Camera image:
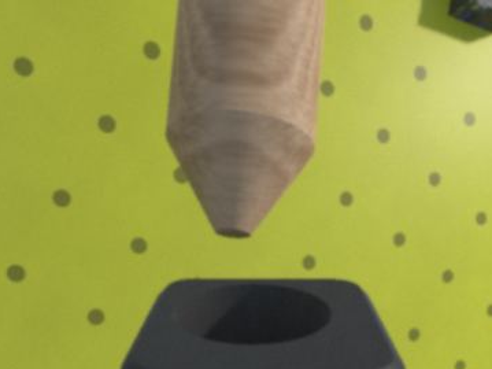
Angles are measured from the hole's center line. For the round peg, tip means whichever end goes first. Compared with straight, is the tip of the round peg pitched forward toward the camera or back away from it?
The tip is pitched forward toward the camera.
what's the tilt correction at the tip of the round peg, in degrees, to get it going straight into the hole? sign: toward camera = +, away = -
-28°
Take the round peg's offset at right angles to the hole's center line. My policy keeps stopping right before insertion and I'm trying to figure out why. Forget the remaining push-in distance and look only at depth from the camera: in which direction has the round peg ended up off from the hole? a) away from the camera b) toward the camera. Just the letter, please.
a
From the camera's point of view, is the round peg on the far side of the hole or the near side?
The far side
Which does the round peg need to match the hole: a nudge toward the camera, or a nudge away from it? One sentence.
It needs a nudge toward the camera.
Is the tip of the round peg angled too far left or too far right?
Too far left
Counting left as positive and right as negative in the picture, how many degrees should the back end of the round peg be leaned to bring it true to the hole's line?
5°
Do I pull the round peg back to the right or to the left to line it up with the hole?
right
